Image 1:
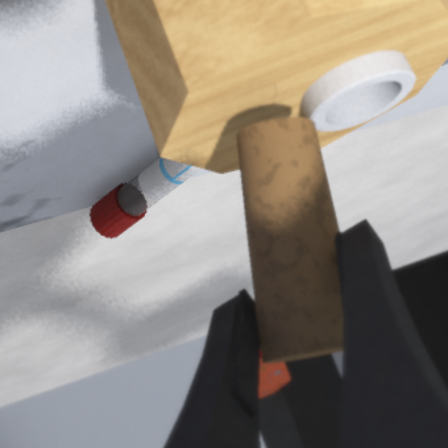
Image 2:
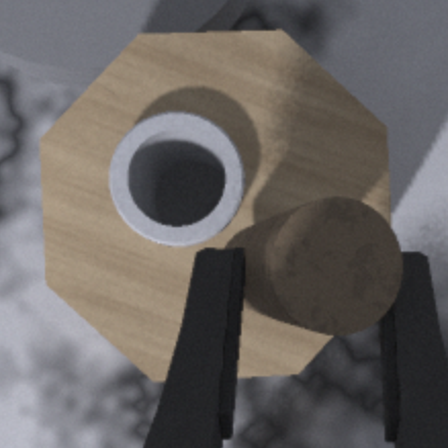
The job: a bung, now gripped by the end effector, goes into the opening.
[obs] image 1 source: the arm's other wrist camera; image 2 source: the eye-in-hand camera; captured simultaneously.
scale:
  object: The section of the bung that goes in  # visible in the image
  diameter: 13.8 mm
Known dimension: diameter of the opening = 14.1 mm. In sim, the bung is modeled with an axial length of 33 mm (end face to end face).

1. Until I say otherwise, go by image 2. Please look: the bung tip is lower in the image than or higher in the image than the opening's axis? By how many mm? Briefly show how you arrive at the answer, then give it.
Tip at x=262, y=268, opening at x=176, y=177
Gap along the axis ≈ 1.6 mm
Pushed straight in, it lands at x=262, y=268
Its miss has a component of 90.1 px toward the bottom of the picture
Scale that way ≈ 6.95 px/mm
Offset = 90.1 / 6.95 = 13.0 mm
Answer: Lower, 13.0 mm
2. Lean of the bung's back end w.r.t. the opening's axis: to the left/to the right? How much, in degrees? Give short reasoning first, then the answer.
Tip at x=262, y=268
30 mm back along its center line: x=328, y=266
If it were straight, that would be at x=264, y=264
The difference has a component of 63.8 px to the right
At about 9.23 px/mm, that's 63.8 / 9.23 = 6.9 mm
Its back end leans asin(6.9 / 30) = 13° that way, so its tip points to the left
Answer: Right, 13 degrees
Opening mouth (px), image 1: x=363, y=103
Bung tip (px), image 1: x=275, y=130
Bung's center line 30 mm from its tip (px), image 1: x=309, y=329
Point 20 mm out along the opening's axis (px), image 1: x=416, y=212
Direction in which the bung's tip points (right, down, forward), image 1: [-0.17, -0.91, 0.38]
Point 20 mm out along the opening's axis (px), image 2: x=161, y=158
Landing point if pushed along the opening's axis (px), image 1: x=272, y=121
